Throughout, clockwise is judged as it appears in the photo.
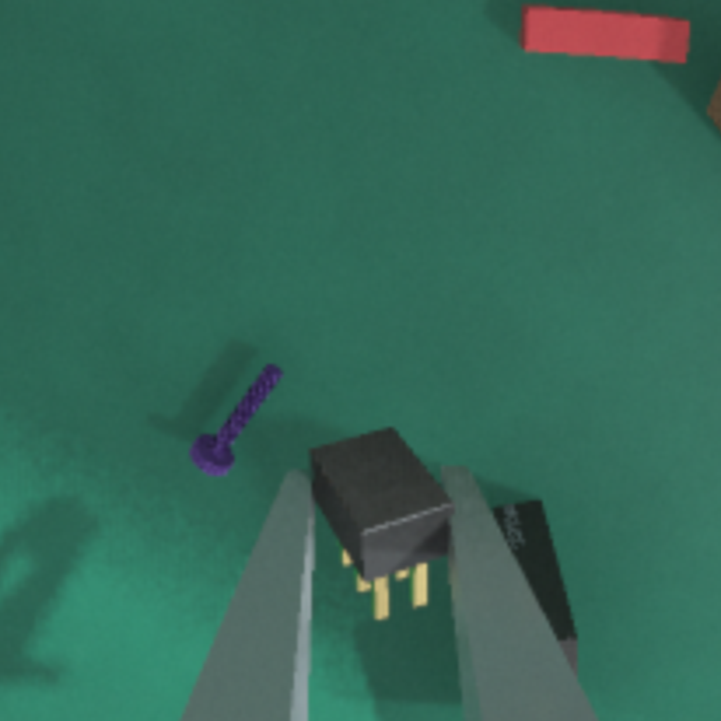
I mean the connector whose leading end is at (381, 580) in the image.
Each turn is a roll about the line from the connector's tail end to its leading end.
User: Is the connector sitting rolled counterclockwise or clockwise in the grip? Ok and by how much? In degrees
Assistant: 23° counterclockwise
